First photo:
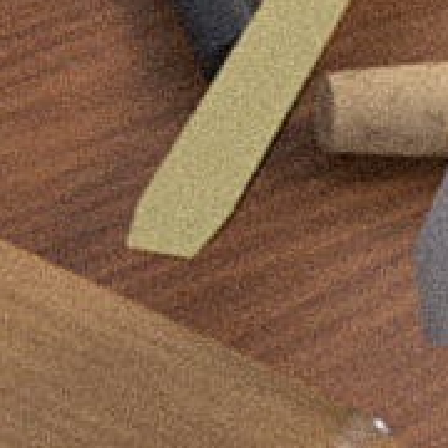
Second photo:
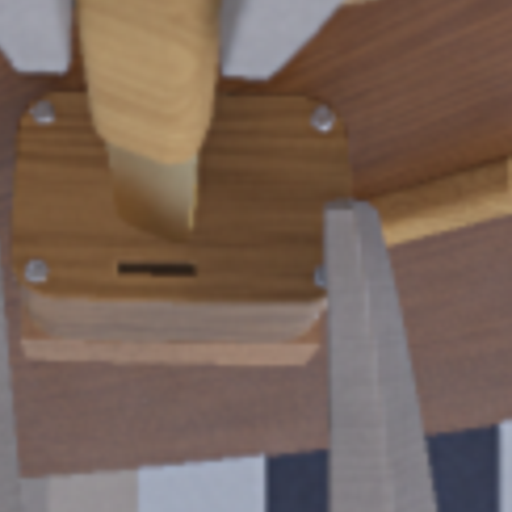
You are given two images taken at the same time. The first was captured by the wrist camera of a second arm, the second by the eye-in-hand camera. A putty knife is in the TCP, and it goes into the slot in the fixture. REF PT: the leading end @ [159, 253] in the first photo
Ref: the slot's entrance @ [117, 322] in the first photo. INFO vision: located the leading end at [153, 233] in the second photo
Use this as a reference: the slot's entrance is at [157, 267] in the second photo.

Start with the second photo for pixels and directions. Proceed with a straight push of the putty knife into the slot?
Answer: No. Roll the putty knife 21° counterclockwise, as seen from its back end. Shift the putty knife 1.0 mm right and 3.4 mm down in the image. Then push it straight in.
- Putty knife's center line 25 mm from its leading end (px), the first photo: [233, 128]
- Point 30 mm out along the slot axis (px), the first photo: [219, 163]
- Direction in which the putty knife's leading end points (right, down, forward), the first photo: [-0.47, 0.72, -0.52]
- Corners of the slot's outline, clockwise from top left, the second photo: [118, 261], [196, 262], [196, 274], [117, 272]
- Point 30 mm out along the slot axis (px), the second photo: [162, 230]
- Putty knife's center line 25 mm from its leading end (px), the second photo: [153, 201]
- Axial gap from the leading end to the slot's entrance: 14.4 mm
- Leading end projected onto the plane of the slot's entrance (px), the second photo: [151, 250]
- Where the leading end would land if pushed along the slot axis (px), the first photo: [108, 332]
